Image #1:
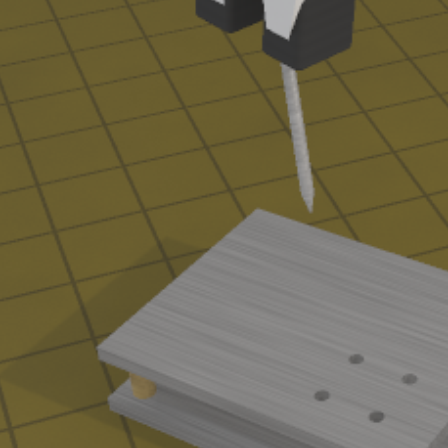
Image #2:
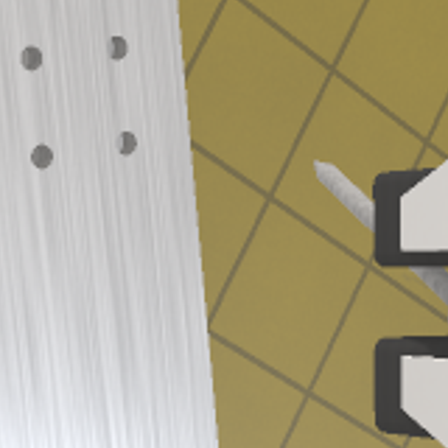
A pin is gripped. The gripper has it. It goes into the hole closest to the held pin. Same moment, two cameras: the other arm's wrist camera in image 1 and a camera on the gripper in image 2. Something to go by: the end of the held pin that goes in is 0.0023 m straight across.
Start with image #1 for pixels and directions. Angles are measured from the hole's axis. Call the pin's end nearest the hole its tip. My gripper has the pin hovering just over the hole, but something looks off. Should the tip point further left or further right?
Further left.

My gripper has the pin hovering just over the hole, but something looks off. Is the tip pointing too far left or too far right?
Too far right.

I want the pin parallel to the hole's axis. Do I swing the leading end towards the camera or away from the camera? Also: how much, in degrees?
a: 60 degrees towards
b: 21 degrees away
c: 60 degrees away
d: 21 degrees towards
b

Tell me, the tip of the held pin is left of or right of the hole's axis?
right

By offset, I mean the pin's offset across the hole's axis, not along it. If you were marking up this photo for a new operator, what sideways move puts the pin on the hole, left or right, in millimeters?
Left, 0.8 mm

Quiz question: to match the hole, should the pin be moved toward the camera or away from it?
Toward it

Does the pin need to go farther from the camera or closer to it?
Closer to the camera, by 0.8 mm.
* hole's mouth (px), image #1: (321, 395)
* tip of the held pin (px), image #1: (310, 211)
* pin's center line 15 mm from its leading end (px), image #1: (297, 127)
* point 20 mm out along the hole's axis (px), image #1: (314, 315)
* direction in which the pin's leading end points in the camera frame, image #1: [0.12, 0.94, 0.32]
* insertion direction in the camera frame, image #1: [0.02, 0.77, 0.64]
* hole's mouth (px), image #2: (126, 143)
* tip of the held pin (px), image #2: (314, 162)
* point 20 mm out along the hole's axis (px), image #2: (211, 151)
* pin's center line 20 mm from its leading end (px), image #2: (387, 231)
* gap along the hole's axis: 4.27 cm
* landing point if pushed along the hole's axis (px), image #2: (118, 143)
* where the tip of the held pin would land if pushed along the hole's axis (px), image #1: (325, 392)
